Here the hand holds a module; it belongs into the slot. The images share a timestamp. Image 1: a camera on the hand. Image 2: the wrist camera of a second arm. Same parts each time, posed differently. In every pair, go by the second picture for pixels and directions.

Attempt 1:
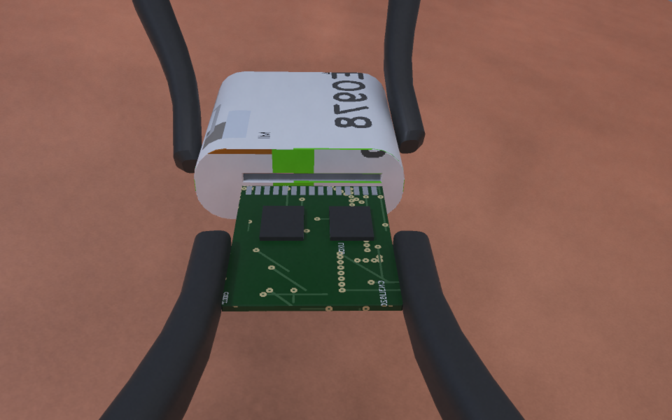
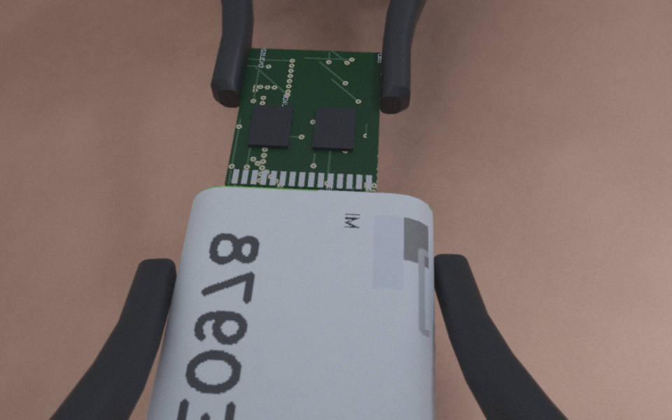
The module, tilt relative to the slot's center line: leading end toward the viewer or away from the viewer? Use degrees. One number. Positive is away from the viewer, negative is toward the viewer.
0

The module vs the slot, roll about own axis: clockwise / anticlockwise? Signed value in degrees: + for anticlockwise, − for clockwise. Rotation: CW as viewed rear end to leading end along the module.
0

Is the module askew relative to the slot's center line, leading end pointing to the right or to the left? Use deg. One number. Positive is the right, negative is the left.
0

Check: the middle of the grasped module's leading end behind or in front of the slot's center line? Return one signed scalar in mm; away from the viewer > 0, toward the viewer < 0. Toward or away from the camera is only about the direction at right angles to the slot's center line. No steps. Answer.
0

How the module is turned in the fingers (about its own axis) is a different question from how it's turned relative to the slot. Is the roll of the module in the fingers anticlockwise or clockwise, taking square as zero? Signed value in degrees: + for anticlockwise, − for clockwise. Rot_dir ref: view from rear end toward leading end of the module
0
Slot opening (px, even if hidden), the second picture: [298, 209]

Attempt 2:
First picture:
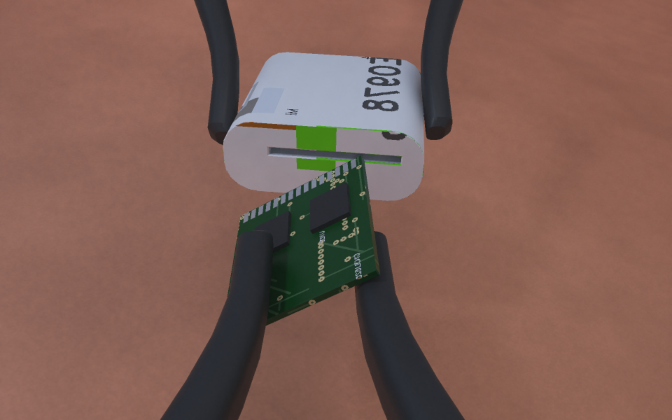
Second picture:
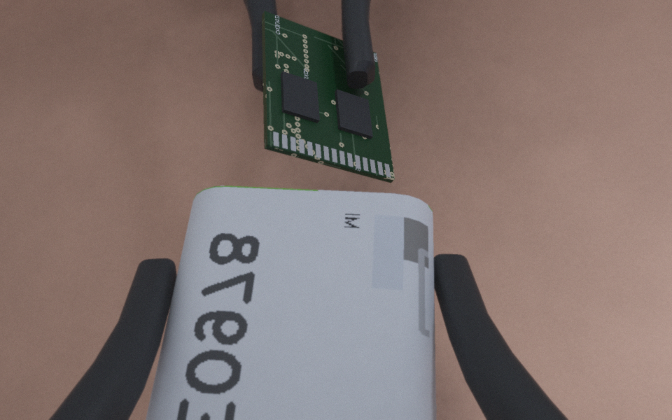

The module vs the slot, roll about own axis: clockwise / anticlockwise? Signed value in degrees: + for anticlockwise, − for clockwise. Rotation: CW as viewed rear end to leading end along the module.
+31

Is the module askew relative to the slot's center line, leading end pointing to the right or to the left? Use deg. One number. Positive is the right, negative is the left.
+8

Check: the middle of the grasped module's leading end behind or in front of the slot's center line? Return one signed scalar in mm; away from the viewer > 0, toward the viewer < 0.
+1

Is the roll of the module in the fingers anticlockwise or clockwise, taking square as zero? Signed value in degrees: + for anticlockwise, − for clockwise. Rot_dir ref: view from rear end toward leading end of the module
+31
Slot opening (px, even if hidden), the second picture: [298, 209]

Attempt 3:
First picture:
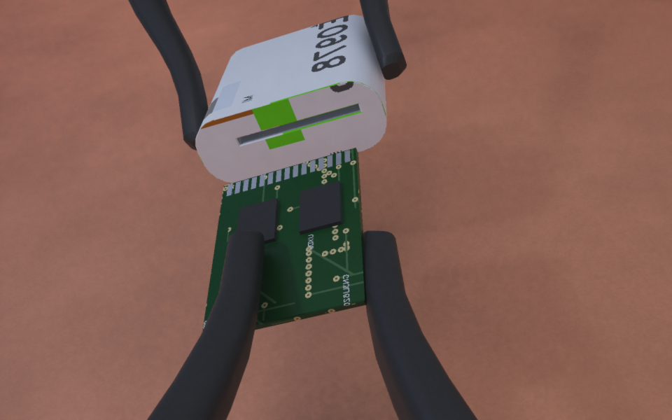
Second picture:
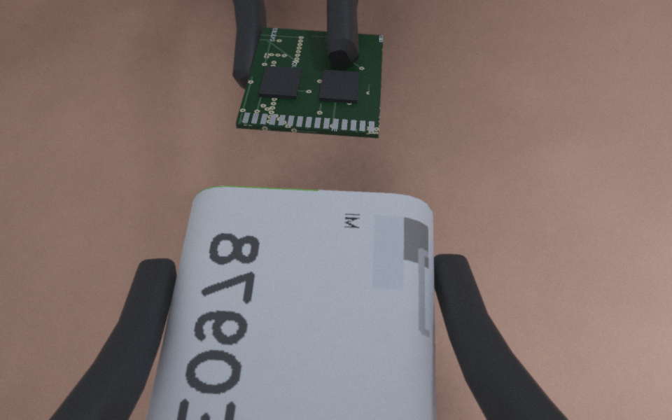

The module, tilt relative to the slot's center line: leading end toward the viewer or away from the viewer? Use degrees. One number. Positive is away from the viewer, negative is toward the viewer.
-11

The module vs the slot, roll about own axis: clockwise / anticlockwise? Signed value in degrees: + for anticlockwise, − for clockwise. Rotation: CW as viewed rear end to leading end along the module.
+2

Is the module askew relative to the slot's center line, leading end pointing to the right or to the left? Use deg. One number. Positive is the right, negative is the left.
-2

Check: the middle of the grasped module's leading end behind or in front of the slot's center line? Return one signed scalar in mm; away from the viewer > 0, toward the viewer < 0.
0

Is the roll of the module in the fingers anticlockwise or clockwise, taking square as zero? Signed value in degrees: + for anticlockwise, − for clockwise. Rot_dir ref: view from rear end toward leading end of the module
+22
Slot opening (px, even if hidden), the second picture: [298, 209]

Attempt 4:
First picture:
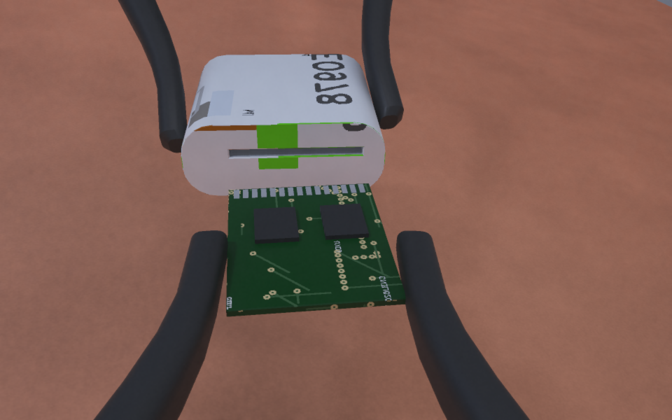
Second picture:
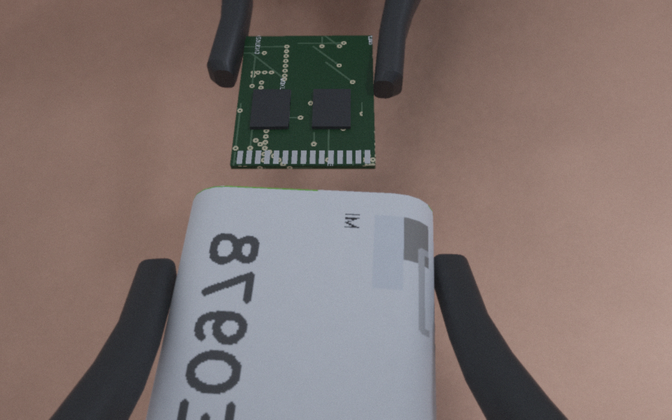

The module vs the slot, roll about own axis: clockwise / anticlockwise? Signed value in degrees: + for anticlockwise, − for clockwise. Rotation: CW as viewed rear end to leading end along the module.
0

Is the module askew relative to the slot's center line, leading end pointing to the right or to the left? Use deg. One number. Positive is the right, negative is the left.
+3

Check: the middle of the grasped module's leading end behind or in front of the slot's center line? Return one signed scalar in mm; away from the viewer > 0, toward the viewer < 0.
+3

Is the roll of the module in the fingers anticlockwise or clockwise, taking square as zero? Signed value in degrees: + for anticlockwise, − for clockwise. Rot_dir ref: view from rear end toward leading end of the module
0
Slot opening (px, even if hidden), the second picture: [298, 209]

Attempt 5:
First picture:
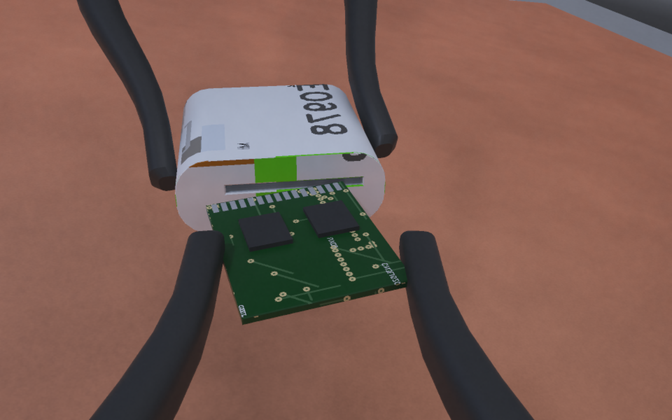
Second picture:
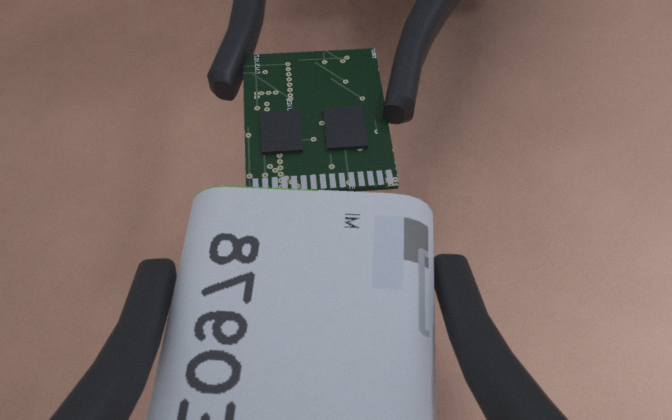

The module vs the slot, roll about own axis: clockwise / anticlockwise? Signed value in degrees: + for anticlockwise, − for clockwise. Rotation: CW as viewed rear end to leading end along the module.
+2

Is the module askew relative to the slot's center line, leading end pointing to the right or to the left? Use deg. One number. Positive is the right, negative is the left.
+9

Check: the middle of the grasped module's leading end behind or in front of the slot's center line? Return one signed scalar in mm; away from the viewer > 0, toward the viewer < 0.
-1

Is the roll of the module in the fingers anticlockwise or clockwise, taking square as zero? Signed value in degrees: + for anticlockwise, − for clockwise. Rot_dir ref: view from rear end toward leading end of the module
+2
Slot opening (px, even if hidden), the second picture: [298, 209]

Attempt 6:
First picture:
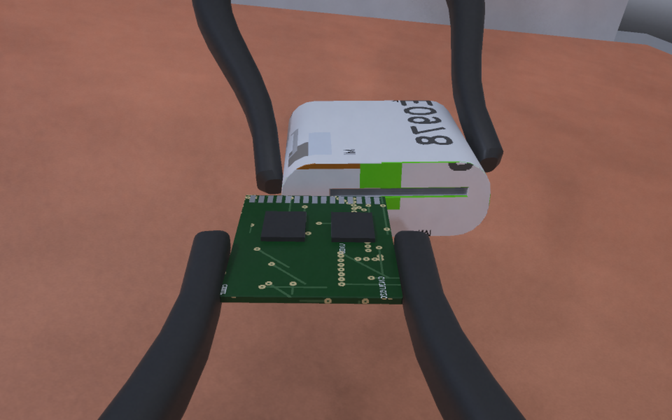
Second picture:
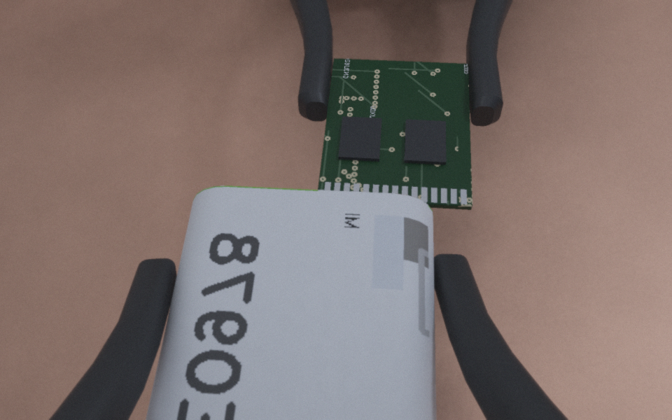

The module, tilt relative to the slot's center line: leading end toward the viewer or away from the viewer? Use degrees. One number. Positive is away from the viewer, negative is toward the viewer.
0

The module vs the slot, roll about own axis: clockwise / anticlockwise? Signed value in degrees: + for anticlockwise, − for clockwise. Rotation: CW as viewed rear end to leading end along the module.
-1

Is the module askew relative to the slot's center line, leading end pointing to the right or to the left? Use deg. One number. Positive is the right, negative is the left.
-1

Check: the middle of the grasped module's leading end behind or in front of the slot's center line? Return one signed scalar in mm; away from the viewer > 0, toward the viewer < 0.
-1

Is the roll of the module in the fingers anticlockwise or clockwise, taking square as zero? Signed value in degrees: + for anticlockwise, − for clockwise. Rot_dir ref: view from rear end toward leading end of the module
0
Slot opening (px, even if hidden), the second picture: [298, 209]
